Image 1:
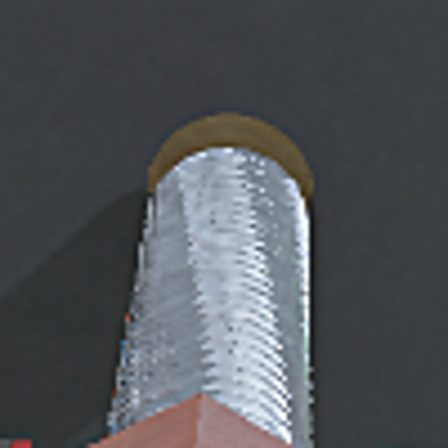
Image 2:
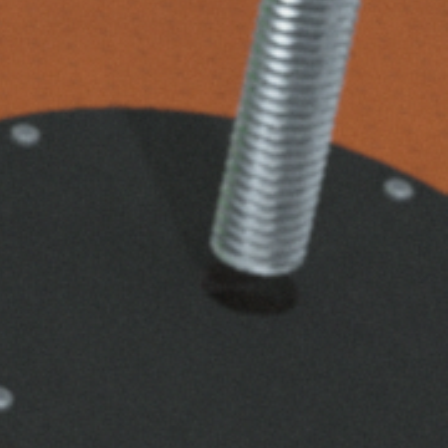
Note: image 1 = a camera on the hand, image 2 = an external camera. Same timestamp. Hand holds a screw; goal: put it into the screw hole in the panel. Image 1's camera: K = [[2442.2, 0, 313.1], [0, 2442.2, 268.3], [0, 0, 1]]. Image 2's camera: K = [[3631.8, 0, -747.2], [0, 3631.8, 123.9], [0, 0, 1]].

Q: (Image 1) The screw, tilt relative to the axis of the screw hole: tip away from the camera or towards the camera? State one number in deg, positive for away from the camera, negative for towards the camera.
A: 0
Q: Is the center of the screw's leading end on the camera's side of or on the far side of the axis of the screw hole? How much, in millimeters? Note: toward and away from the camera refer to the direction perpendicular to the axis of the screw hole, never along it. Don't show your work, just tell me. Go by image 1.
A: 0.2 mm to the far side
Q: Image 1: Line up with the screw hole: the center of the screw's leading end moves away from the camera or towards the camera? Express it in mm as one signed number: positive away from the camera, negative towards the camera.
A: -0.2
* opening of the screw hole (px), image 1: [229, 195]
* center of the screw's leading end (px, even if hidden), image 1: [227, 221]
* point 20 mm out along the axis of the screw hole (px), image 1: [224, 263]
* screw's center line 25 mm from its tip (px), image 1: [219, 313]
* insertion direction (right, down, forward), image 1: [-0.01, -0.34, 0.94]
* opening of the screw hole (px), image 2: [249, 287]
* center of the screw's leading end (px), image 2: [256, 251]
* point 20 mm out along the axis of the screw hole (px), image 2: [270, 190]
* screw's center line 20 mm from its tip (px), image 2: [277, 153]
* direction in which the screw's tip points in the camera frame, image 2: [-0.03, 0.85, 0.52]
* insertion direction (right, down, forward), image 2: [-0.03, 0.85, 0.53]
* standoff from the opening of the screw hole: 7.5 mm
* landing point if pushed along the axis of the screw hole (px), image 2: [248, 287]
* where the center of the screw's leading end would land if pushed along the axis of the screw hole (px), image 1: [230, 197]
